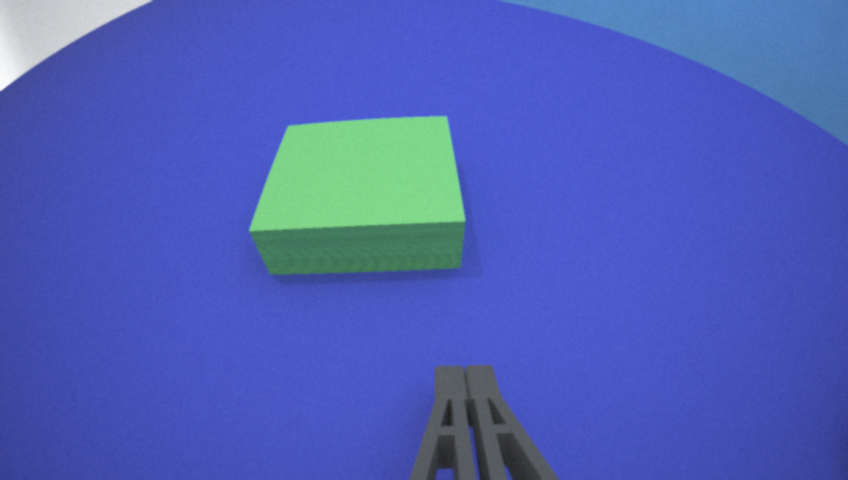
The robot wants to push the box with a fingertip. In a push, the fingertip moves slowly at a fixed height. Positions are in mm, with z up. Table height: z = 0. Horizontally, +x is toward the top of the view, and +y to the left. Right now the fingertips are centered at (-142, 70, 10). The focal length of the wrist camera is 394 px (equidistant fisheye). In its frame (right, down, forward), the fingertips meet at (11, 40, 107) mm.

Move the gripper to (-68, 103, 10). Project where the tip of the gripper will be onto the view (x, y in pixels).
(368, 203)

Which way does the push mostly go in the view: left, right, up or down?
up

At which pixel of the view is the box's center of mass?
(363, 187)

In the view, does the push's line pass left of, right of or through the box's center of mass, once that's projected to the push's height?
Through it

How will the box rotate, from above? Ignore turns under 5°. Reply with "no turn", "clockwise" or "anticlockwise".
no turn

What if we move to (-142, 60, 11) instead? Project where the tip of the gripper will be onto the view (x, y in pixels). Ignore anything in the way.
(497, 377)

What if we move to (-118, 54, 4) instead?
(506, 317)
